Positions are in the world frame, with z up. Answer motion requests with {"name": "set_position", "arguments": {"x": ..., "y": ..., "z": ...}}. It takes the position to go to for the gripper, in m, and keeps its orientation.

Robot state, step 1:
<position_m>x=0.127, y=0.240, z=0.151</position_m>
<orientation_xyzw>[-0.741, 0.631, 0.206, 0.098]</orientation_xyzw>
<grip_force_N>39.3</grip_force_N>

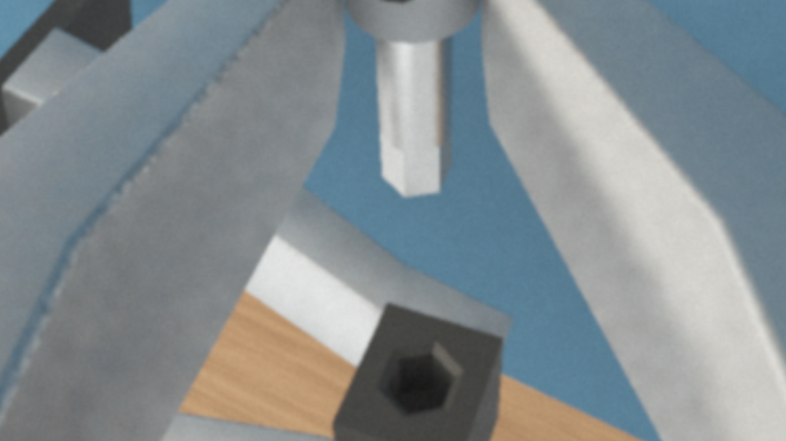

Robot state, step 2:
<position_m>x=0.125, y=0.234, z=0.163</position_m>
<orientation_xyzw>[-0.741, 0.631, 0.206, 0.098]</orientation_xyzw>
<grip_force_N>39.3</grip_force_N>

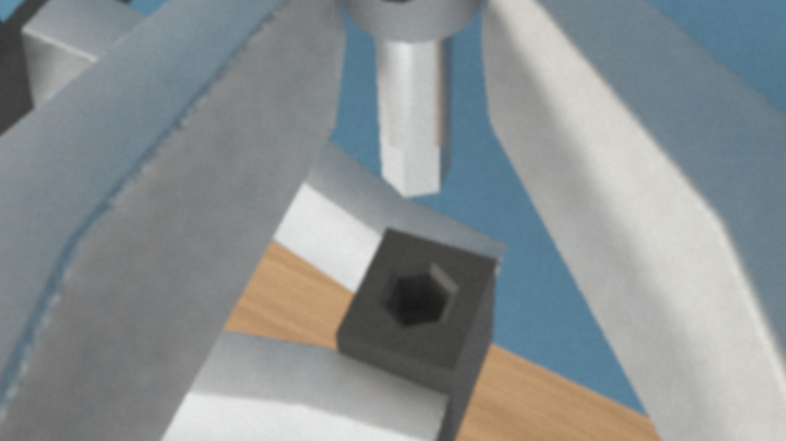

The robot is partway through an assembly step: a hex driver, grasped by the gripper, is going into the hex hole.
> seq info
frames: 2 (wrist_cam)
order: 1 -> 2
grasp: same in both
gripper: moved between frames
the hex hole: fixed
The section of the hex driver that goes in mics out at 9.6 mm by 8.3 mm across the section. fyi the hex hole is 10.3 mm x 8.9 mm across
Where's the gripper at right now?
x=0.125, y=0.234, z=0.163

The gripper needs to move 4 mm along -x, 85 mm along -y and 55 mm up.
{"name": "set_position", "arguments": {"x": 0.121, "y": 0.149, "z": 0.218}}

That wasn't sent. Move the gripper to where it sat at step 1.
{"name": "set_position", "arguments": {"x": 0.127, "y": 0.240, "z": 0.151}}
